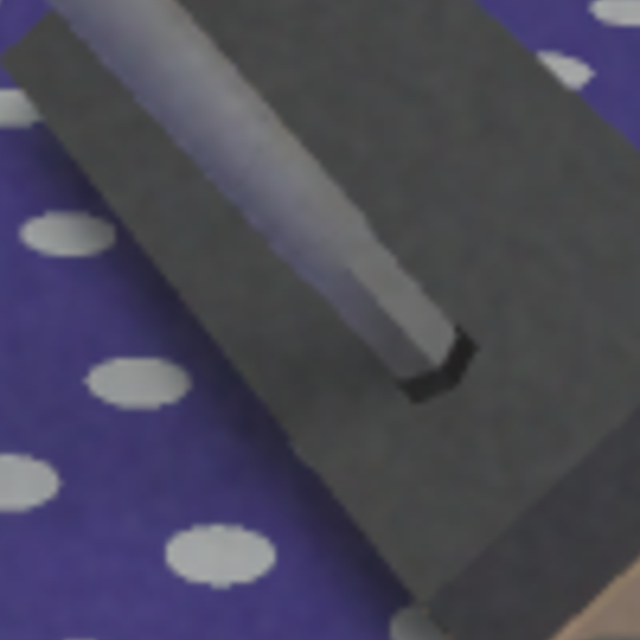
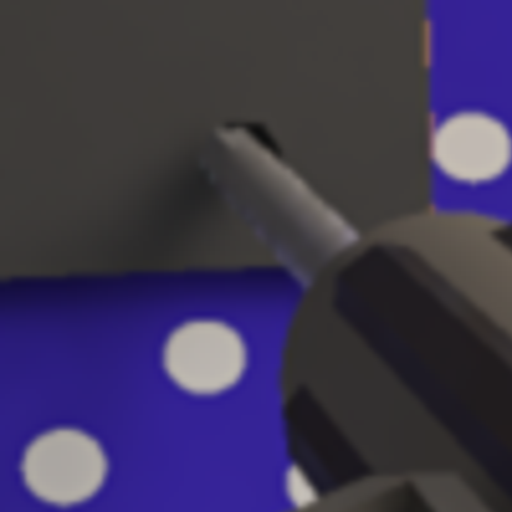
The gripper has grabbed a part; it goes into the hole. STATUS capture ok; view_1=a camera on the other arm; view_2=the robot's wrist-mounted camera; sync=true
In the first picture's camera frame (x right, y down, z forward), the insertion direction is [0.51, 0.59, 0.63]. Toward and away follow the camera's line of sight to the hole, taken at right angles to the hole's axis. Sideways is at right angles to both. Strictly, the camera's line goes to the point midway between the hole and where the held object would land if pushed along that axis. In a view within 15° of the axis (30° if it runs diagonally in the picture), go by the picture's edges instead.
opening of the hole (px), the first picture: (436, 364)
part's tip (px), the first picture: (422, 348)
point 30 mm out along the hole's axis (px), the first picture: (101, 12)
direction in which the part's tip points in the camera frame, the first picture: [0.44, 0.56, 0.70]
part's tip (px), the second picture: (227, 155)
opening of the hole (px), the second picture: (245, 154)
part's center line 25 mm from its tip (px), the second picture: (278, 207)
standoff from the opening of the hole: 0.3 mm
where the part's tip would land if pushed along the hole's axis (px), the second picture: (227, 154)
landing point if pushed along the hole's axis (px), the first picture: (426, 352)
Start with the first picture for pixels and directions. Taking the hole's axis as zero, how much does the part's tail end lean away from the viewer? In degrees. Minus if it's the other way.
-6
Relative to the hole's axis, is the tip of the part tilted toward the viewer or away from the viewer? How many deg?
6° away
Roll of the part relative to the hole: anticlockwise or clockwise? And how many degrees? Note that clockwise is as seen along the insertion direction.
2° clockwise
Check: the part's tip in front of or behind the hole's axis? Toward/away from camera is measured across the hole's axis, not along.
behind
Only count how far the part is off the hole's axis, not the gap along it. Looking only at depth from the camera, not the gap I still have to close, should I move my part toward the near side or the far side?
Toward the near side.
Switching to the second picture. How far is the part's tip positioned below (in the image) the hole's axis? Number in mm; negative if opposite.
0.0
